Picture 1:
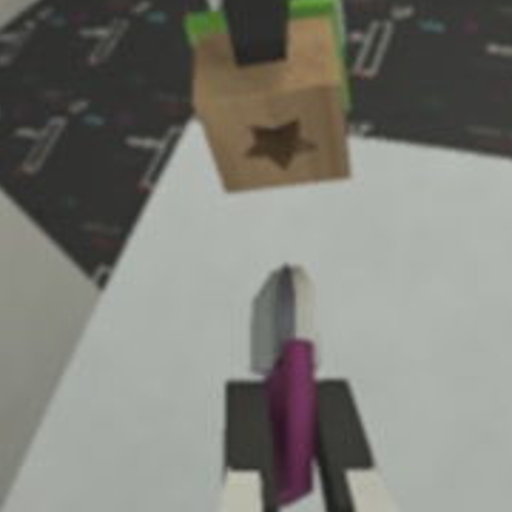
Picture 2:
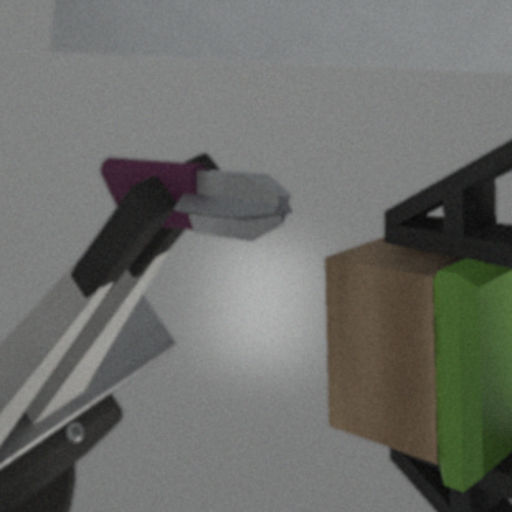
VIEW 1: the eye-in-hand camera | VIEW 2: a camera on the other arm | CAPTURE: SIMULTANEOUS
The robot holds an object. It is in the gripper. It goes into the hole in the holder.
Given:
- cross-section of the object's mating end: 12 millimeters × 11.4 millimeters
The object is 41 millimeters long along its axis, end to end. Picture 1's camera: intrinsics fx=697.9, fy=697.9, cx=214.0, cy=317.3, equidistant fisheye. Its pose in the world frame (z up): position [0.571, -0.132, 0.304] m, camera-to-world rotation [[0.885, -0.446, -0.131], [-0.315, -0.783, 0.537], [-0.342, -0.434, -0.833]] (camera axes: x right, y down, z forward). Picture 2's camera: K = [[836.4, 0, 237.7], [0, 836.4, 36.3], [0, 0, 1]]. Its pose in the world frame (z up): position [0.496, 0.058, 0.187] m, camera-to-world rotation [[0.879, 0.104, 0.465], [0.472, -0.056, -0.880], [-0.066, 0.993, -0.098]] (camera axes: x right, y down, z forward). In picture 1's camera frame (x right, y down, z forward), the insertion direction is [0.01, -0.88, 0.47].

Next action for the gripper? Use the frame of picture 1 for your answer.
Tilt the object's tail end 2° right, pivoting on its tip. Turn it 28° counterclockwise, as seen from its tail end. Shift the object 16.0 mm towards the camera. Then slide it straight in.
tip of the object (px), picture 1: (288, 271)
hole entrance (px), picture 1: (278, 144)
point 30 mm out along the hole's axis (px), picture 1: (287, 297)
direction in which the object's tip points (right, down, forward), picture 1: [0.05, -0.88, 0.47]
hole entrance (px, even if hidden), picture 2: (369, 319)
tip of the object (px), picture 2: (283, 207)
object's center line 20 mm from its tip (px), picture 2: (195, 197)
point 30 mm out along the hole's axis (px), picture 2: (228, 285)
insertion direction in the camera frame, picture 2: [0.74, -0.02, -0.67]
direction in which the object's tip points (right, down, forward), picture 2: [0.77, -0.04, -0.64]
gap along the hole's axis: 15.7 mm
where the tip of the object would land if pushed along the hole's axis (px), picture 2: (362, 218)
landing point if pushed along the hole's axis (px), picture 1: (284, 200)
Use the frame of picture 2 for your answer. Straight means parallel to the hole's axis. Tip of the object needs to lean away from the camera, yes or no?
No
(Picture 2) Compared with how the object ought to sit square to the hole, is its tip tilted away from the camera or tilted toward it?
Away from the camera
